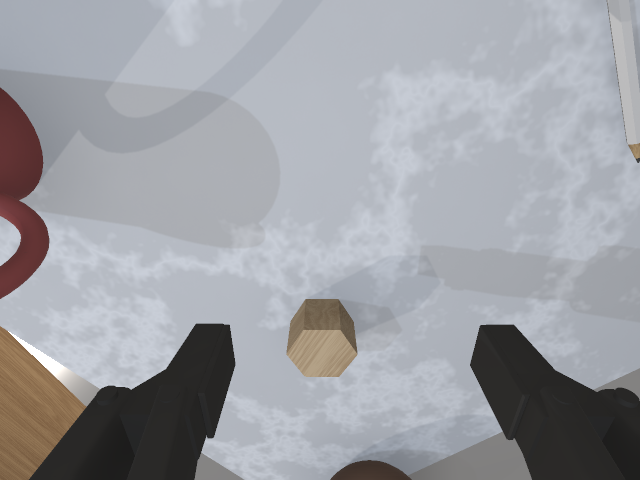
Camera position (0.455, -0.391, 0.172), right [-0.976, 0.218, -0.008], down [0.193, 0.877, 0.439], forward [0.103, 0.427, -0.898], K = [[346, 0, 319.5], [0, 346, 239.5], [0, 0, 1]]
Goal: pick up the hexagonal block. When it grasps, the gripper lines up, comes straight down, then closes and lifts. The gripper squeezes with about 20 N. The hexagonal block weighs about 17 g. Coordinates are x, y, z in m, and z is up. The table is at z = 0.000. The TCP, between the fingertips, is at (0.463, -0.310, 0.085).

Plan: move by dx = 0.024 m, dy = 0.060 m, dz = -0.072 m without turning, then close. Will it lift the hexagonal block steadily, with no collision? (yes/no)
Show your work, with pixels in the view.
Open fingertips: (255, 340) and (387, 340)
Their height above the table: 0.013 m
Way in: clear.
The fingers overlap it by 0.015 m from their tips.
Width at the pads: 0.039 m
Once gripped, the pads press on it head-on.
Weight: about 17 g
Center of mass: (322, 336), 0.003 m horizontally from the middle of where it's gripped
The pads can hold that.
Answer: yes

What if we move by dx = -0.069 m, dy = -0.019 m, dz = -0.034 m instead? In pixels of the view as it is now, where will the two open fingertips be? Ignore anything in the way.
(412, 212) and (625, 212)

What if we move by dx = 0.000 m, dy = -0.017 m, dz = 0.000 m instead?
(214, 302) and (472, 302)

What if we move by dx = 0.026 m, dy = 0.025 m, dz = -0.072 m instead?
(233, 293) and (376, 293)

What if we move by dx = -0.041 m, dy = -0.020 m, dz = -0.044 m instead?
(336, 213) and (532, 213)
